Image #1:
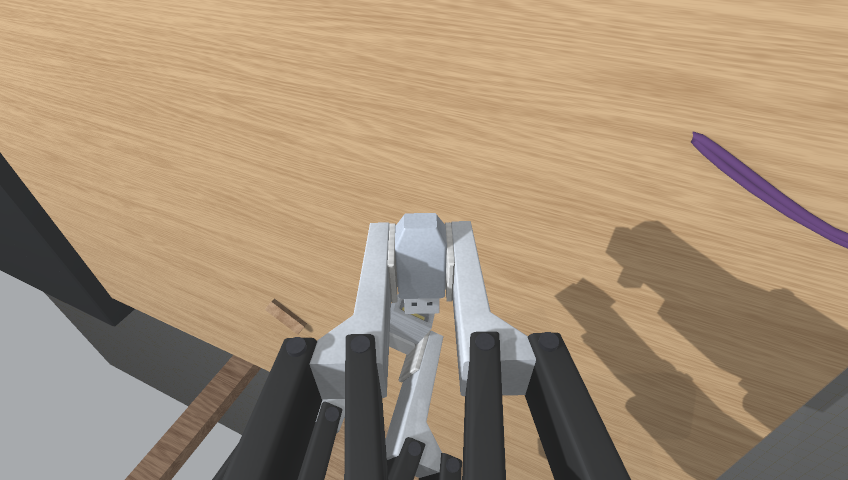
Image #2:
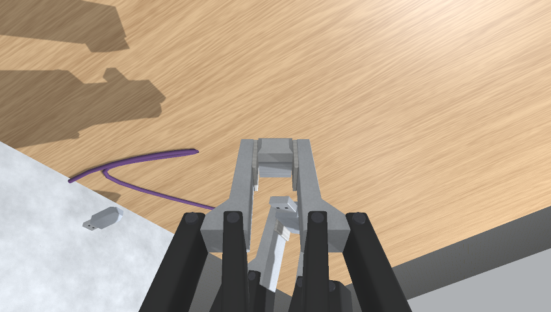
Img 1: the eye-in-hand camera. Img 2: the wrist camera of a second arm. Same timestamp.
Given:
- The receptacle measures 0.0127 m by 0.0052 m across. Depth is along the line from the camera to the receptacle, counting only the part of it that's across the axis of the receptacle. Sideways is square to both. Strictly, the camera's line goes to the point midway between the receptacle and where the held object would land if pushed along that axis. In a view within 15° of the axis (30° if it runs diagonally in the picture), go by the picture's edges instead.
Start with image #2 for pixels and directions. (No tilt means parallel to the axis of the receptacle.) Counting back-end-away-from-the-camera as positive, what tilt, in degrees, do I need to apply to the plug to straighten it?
4 degrees
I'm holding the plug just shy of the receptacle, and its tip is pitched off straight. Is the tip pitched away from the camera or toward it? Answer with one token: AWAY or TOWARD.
AWAY
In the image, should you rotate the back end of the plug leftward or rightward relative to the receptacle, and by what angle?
Leftward, 26°
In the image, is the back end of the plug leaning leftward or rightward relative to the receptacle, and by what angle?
Rightward, 26°
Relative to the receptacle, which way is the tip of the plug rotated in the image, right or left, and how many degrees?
Left, 26 degrees
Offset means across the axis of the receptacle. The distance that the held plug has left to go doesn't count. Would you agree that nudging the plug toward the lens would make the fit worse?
Yes
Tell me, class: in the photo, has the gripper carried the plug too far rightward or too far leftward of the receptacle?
It has carried it too far rightward.
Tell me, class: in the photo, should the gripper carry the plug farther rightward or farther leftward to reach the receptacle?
It should carry it farther leftward.
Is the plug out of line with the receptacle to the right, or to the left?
right
